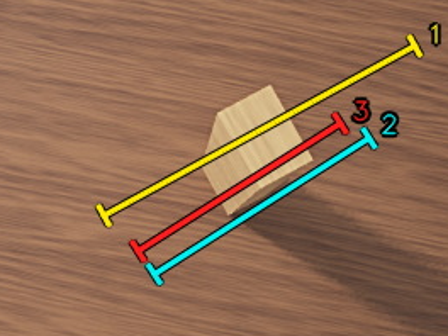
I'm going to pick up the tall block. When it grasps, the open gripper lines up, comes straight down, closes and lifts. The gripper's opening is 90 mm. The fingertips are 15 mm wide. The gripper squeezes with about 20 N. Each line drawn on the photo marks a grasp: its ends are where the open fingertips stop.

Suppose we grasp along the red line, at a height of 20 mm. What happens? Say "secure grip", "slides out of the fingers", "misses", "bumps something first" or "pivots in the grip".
secure grip
